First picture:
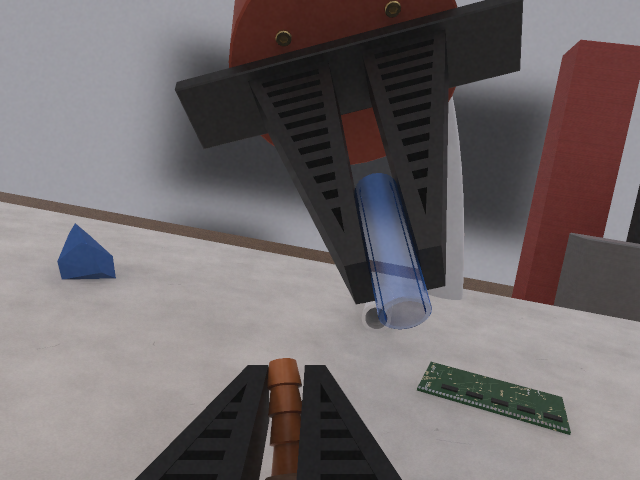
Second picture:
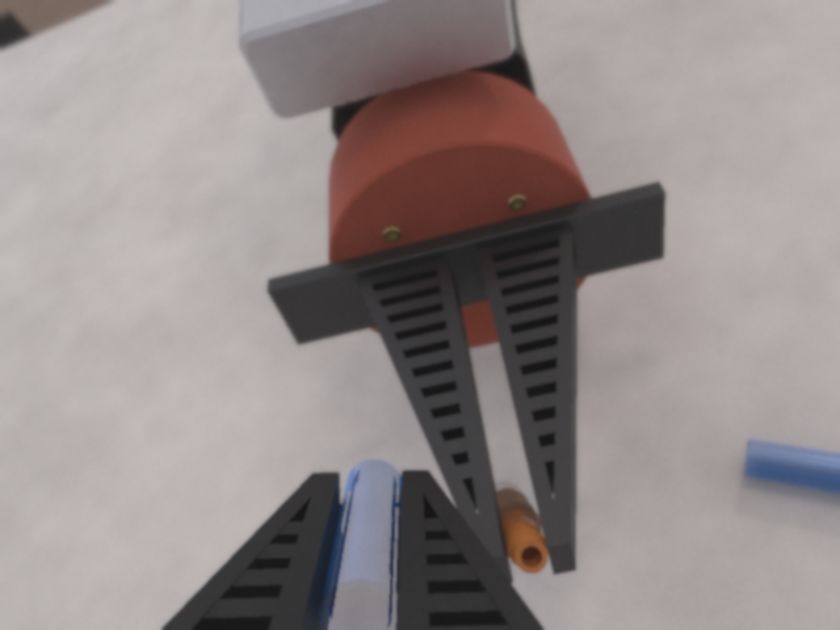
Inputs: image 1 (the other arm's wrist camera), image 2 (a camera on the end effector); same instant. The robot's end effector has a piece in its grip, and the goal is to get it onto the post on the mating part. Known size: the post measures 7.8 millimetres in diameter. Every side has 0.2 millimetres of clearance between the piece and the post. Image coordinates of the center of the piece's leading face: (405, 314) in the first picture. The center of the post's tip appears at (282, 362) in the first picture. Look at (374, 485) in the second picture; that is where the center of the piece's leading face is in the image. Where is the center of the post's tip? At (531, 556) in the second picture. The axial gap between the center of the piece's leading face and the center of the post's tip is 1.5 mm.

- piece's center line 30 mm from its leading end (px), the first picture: (380, 211)
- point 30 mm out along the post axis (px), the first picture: (274, 244)
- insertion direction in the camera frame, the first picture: [0.10, 0.87, -0.48]
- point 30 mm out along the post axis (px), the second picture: (561, 615)
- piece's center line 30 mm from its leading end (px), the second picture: (364, 580)
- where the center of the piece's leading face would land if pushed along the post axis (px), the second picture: (375, 483)
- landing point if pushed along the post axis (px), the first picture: (406, 321)
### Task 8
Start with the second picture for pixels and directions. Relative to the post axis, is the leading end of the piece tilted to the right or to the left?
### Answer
left
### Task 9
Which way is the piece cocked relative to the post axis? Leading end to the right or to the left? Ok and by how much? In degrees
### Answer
left, 2 degrees
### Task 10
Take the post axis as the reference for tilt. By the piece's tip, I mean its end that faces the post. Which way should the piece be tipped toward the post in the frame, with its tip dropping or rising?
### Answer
dropping
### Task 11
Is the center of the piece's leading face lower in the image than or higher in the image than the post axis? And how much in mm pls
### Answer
higher, 13.0 mm
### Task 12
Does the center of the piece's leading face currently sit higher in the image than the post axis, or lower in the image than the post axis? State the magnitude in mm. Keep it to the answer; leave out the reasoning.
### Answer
higher, 13.0 mm
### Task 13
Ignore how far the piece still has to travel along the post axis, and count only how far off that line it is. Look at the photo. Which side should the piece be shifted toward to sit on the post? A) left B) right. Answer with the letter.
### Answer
B
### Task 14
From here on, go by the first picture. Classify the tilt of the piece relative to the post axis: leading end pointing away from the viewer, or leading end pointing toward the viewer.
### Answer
toward
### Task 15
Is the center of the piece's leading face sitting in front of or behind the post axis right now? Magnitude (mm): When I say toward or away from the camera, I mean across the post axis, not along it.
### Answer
in front, 17.3 mm
